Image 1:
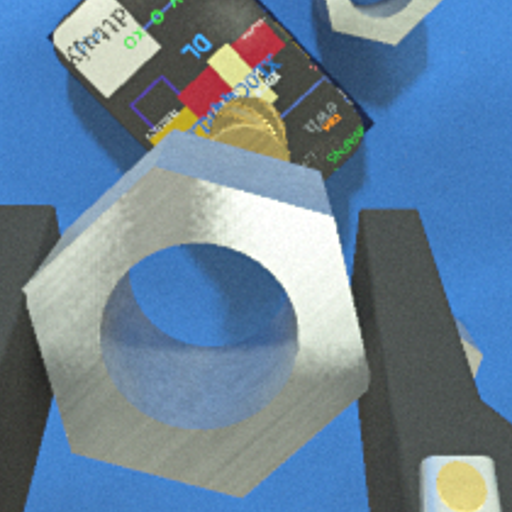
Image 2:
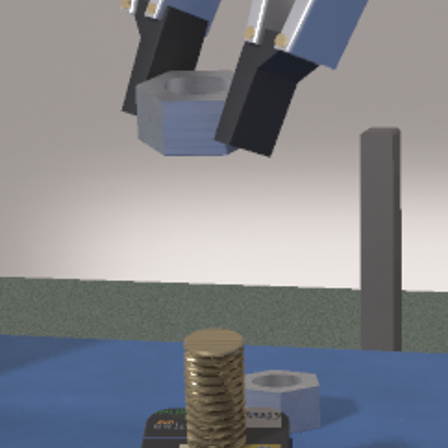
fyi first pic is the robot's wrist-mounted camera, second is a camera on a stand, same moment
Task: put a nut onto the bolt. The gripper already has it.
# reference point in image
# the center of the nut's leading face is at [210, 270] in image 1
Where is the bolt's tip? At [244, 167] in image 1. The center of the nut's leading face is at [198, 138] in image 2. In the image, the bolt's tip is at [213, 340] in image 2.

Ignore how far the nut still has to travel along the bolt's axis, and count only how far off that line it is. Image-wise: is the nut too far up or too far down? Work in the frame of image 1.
Too far up
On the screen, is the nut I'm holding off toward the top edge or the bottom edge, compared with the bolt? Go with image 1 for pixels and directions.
top
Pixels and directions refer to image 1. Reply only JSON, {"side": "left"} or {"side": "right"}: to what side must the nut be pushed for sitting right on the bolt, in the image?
{"side": "right"}
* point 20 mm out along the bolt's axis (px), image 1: [243, 190]
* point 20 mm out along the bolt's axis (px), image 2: [212, 292]
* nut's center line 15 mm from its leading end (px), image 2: [197, 99]
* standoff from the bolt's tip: 84.0 mm
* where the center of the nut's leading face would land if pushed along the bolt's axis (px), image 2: [205, 349]
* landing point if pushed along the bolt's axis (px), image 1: [232, 139]
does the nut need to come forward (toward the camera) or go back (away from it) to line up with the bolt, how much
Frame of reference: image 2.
back, 7.6 mm
